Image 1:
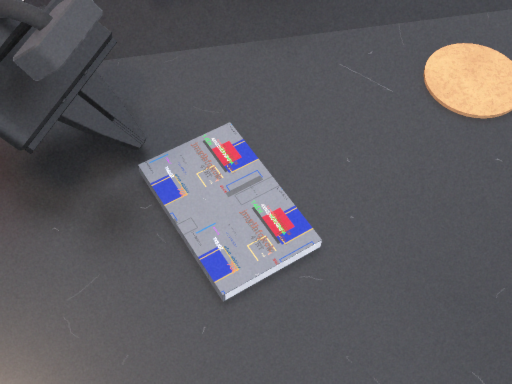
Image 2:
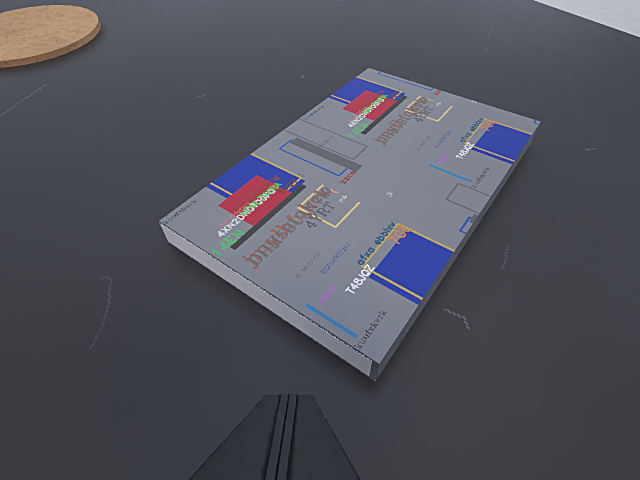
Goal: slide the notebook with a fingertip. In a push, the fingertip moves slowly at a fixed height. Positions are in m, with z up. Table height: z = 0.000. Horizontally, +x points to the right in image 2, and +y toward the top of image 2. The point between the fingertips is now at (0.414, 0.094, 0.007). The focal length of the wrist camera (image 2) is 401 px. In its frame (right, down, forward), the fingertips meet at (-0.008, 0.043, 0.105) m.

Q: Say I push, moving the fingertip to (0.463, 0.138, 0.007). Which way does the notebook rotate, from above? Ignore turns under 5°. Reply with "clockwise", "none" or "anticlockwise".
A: anticlockwise

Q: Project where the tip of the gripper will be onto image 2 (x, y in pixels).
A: (443, 268)

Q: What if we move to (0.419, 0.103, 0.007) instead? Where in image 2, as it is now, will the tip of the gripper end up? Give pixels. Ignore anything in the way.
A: (308, 370)

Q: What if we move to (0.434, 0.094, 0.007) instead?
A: (365, 404)

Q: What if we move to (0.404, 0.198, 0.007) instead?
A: (278, 159)

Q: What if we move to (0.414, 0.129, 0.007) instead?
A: (295, 292)
